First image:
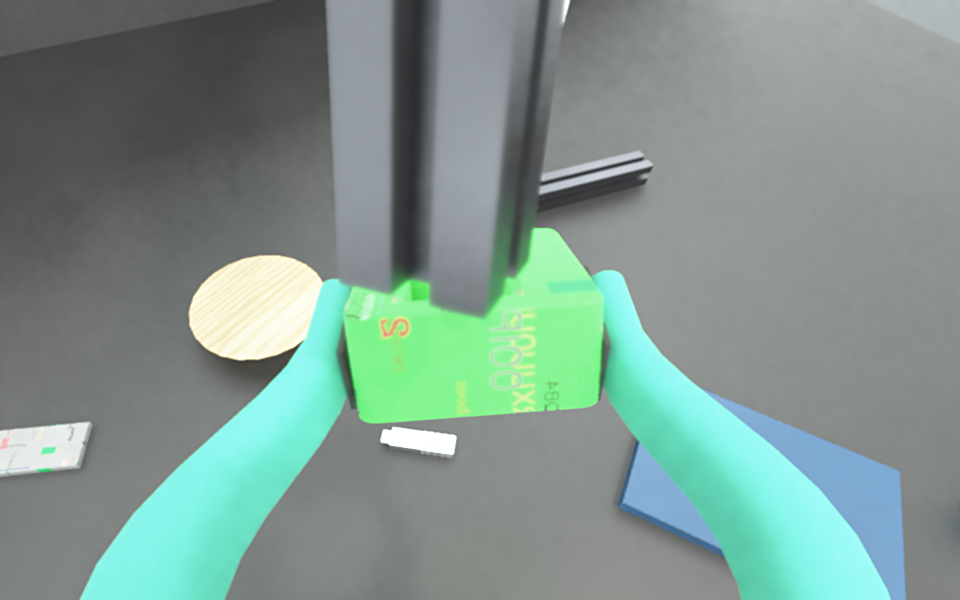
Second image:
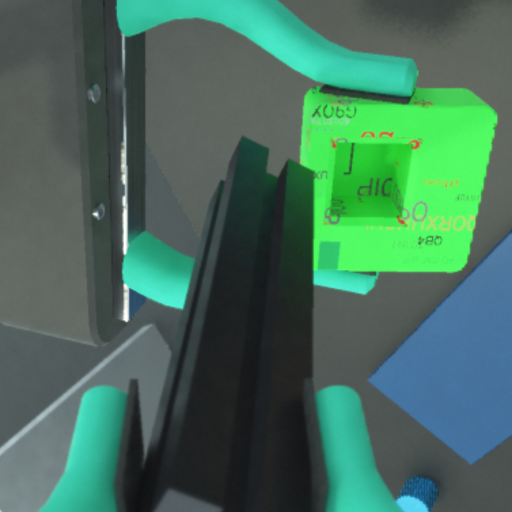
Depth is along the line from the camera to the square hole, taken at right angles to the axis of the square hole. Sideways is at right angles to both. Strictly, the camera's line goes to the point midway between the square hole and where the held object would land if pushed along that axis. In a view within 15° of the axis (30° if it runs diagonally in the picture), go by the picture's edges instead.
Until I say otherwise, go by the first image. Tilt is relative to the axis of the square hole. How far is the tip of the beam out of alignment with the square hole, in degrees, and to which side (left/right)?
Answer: 7 degrees, left
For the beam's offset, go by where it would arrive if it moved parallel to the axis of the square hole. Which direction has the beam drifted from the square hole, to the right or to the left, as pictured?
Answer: It has drifted to the left.
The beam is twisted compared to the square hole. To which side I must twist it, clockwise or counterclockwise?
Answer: Counterclockwise
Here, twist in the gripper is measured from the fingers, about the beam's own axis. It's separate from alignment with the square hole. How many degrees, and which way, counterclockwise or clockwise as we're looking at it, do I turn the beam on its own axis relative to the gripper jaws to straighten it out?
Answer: 24 degrees counterclockwise
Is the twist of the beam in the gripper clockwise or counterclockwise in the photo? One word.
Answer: clockwise
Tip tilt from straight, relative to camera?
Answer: 5° away from the camera.
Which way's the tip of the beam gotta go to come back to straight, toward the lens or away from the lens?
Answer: Toward
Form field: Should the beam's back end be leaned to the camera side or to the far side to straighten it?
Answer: The back end should be leaned 5° to the far side.
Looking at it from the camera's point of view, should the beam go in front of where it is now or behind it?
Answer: behind
